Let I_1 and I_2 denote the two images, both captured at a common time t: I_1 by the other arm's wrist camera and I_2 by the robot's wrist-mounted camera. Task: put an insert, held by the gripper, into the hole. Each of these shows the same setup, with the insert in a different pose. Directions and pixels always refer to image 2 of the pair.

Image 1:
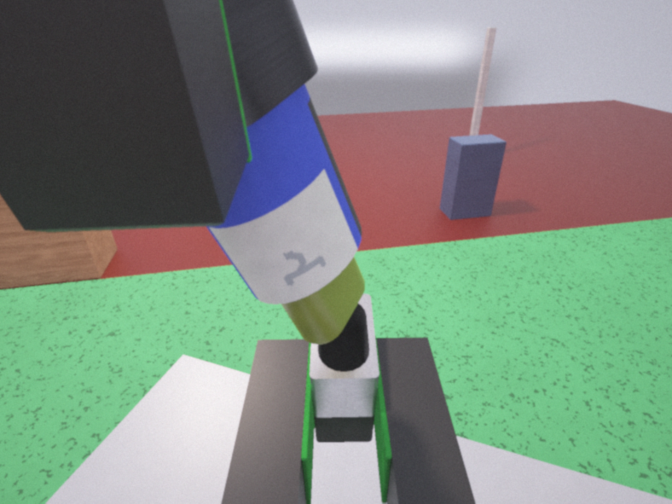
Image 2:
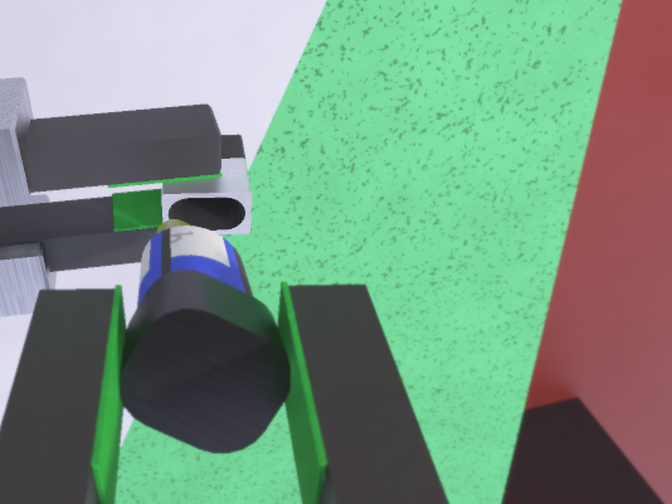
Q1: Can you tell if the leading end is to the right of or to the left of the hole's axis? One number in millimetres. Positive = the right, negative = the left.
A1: -5
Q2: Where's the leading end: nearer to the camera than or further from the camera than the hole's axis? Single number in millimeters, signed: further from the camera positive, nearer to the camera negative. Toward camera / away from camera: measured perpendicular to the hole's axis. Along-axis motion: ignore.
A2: -2

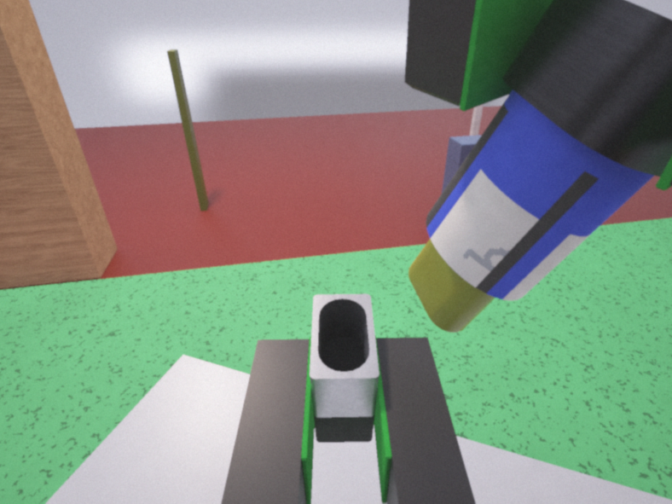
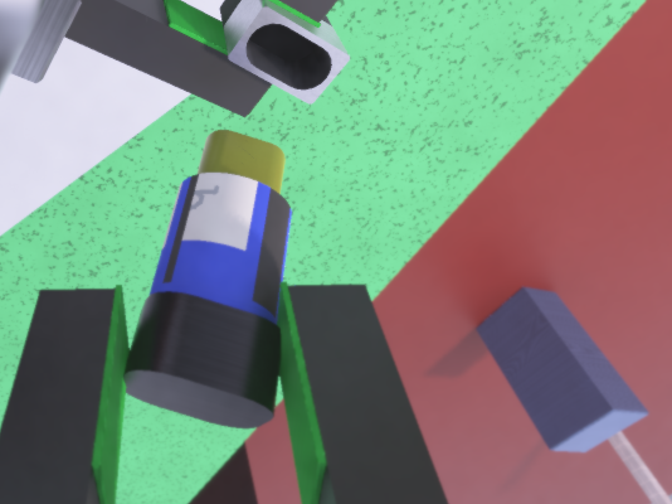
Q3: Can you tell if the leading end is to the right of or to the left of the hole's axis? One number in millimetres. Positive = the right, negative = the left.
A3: -15
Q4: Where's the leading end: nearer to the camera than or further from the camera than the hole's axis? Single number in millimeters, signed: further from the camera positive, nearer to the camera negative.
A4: 14
